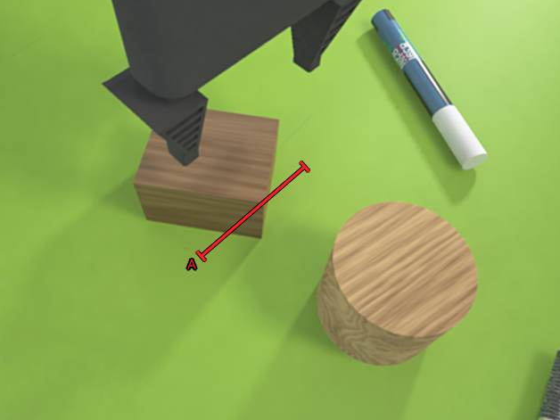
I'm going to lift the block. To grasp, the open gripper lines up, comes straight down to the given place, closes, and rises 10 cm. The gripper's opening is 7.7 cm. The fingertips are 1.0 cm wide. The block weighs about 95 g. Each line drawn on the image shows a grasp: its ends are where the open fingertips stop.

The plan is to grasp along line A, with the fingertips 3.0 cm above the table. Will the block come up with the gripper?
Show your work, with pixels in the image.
Open fingertips: [201, 256] and [304, 166]
Way in: clear.
The fingers overlap it by 1.1 cm from their tips.
They meet a corner or a slope.
That's too steep for friction to hold.
Answer: No.
